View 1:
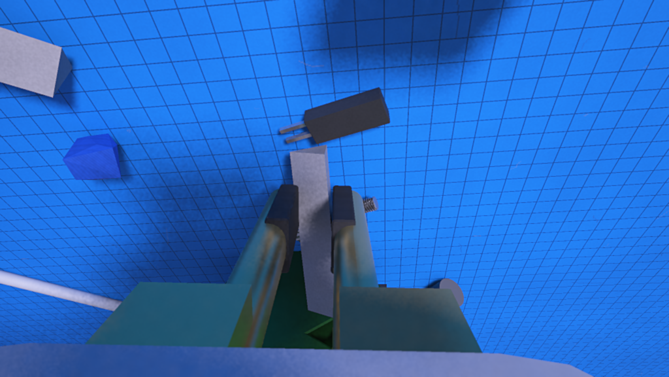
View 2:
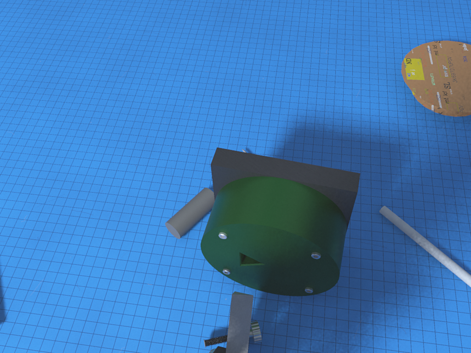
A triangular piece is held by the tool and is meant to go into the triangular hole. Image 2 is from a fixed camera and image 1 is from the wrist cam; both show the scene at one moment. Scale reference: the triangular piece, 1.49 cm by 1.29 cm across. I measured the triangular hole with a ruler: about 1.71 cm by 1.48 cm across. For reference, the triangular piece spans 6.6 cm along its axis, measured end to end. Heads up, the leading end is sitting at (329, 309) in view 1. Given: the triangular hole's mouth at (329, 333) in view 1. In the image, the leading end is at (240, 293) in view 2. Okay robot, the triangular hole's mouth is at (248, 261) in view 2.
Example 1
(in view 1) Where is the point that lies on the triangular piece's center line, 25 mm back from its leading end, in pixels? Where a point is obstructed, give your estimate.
(323, 253)
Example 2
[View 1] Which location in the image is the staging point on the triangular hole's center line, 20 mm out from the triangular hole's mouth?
(330, 314)
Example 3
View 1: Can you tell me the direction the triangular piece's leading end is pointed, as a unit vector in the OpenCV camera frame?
[0.08, 0.95, 0.31]
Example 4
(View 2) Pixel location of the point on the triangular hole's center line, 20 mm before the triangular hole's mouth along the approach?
(240, 288)
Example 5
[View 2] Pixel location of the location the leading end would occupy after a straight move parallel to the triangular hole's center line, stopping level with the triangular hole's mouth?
(248, 261)
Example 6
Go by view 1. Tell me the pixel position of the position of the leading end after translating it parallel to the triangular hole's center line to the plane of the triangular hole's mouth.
(328, 331)
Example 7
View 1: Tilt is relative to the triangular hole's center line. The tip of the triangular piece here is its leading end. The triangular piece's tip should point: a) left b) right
a
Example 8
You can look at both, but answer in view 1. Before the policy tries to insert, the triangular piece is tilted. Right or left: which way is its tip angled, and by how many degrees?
Right, 5.8 degrees
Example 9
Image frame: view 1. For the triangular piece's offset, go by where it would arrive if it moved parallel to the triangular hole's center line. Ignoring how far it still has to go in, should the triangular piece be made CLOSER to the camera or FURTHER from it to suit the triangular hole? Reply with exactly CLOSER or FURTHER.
CLOSER
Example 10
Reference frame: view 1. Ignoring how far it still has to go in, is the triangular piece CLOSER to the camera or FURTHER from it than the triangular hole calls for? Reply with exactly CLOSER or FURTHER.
FURTHER
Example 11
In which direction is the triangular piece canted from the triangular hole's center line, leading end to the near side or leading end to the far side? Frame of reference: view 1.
near side
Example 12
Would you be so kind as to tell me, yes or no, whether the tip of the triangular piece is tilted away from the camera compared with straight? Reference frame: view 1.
No
